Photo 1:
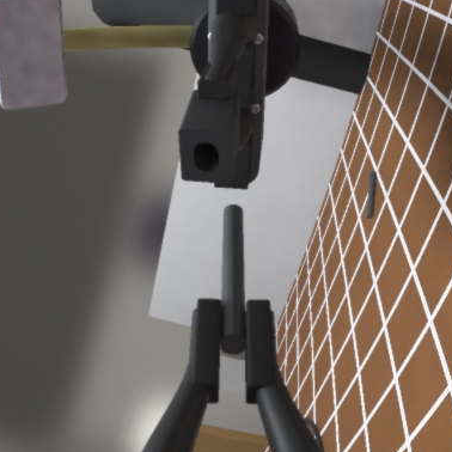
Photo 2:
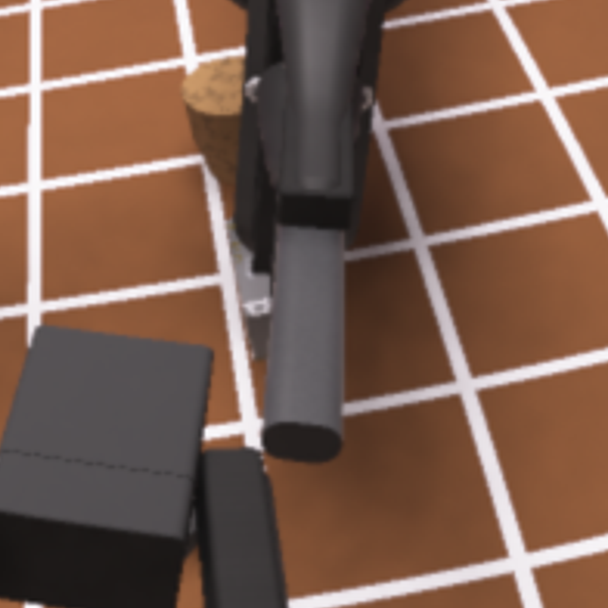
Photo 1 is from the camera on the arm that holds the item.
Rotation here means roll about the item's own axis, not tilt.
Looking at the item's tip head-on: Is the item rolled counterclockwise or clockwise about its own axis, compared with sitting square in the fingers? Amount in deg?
clockwise, 3.3°
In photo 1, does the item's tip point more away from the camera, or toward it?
away
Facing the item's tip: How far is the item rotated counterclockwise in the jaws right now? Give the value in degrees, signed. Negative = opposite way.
-3.3
